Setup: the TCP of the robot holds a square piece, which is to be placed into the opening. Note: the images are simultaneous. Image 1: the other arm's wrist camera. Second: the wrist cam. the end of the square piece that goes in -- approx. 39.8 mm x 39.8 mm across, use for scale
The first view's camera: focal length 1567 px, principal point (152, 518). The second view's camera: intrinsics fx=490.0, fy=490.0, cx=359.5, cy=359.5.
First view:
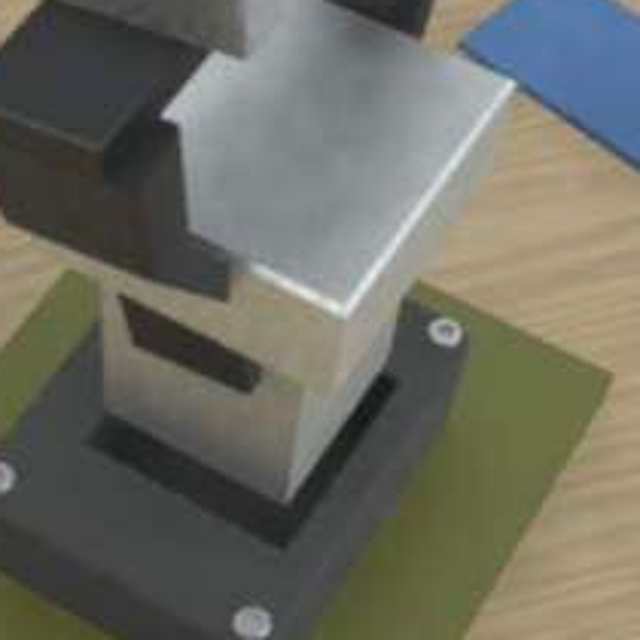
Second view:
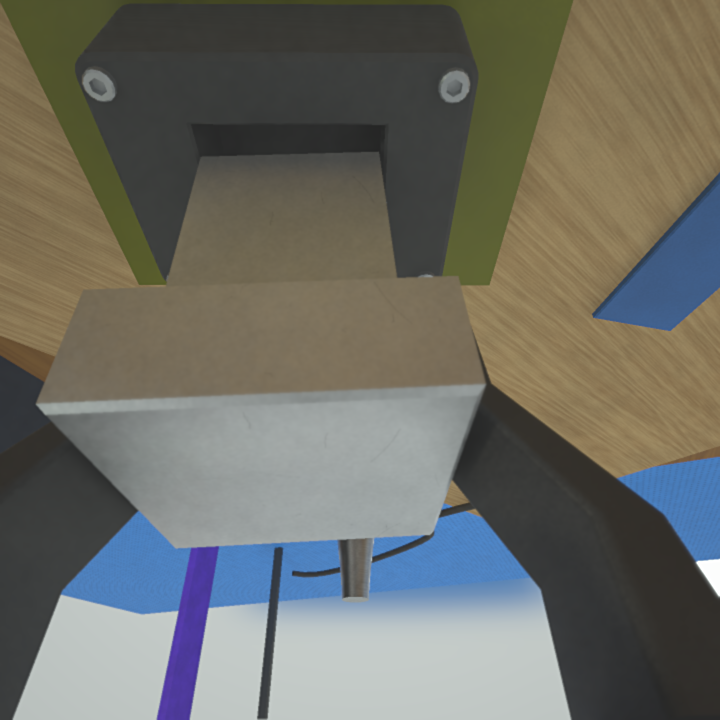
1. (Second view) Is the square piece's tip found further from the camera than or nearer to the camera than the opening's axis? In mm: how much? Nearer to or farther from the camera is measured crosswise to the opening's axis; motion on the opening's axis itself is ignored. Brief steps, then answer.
The second view: tip at (299, 227), opening at (297, 209)
The first view: tip at (247, 384), opening at (243, 410)
Let g be the gap along the axis, d the offset away from the second view's camera, and s the offset to the right in the second view
s ≈ 1.0 mm
In the second view it looks 4.4 mm out along the axis: 0.59 g + 0.81 d - 0.01 s = 4.4
In the first view it looks 5.1 mm out along the axis: 0.53 g - 0.53 d + 0.66 s = 5.1
Solving: g = 8.0 mm, d = -0.4 mm
Final answer: Nearer, 0.4 mm

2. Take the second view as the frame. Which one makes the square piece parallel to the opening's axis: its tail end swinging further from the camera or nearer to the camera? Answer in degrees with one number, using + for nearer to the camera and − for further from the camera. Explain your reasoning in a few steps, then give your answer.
Tip at (299, 227)
50 mm back along its center line: (293, 388)
If it were straight, that would be at (279, 390)
The difference has a component of 2.6 px nearer to the camera
At about 2.84 px/mm, that's 2.6 / 2.84 = 0.9 mm
Its tail end leans asin(0.9 / 50) = 1° that way, so its tip points further from the camera
Final answer: -1

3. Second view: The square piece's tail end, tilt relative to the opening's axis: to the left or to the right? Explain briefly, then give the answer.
Tip at (299, 227)
50 mm back along its center line: (293, 388)
If it were straight, that would be at (279, 390)
The difference has a component of 13.0 px to the right
At about 5.2 px/mm, that's 13.0 / 5.2 = 2.5 mm
Its tail end leans asin(2.5 / 50) = 3° that way, so its tip points to the left
Final answer: Right

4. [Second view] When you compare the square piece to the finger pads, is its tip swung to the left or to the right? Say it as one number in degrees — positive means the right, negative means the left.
-3

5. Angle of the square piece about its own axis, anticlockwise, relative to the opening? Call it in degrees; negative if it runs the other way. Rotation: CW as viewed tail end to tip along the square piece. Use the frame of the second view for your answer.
0

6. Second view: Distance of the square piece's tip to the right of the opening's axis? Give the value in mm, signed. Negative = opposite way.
+1.0

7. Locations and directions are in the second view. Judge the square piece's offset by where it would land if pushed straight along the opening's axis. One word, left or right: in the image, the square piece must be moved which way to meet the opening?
left

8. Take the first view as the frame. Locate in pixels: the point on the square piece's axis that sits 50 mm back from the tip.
(265, 207)

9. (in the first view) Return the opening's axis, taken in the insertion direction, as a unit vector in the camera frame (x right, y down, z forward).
[0.01, 0.47, 0.88]

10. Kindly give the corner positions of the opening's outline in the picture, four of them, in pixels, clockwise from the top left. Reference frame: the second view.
(190, 125), (385, 126), (378, 272), (230, 271)

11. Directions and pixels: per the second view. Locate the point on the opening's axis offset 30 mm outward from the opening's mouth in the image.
(287, 288)

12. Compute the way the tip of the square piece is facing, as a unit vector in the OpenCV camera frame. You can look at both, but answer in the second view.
[-0.05, -0.79, 0.61]

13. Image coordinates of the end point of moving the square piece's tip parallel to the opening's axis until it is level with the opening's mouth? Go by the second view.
(301, 208)

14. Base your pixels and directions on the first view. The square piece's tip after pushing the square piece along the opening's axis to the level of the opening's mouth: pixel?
(245, 406)

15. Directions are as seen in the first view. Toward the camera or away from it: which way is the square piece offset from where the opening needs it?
Away

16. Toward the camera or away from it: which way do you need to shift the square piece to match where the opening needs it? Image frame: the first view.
Toward
